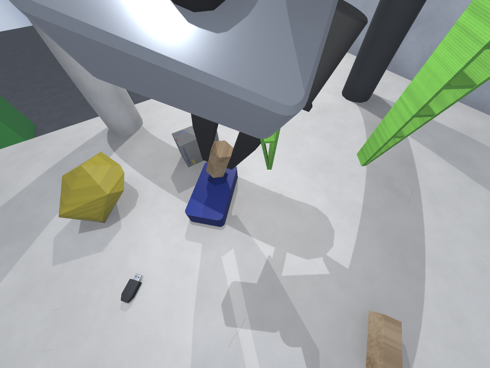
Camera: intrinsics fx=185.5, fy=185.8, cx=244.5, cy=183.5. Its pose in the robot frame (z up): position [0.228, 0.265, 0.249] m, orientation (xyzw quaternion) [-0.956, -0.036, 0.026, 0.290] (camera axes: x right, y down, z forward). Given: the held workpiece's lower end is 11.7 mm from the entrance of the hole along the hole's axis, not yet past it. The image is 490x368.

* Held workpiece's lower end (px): (216,169)
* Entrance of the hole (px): (217,177)
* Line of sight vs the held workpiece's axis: 35°
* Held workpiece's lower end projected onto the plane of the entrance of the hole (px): (217,174)
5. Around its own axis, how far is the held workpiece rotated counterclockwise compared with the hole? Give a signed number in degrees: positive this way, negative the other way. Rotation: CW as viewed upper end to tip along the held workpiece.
1
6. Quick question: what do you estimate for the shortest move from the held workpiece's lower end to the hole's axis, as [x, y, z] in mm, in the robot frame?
[1.6, -4.6, 0.0]
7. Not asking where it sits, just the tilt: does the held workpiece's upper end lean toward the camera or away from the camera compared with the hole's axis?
Toward
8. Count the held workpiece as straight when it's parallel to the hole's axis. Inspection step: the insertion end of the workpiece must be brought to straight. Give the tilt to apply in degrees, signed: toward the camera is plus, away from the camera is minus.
8°
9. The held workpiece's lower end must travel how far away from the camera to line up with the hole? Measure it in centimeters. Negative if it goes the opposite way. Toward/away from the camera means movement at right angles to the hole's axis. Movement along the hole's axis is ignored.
-0.49
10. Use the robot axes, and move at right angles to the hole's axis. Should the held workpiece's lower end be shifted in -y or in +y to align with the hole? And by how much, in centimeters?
0.46 cm -y
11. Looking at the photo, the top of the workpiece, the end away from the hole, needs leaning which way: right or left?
left
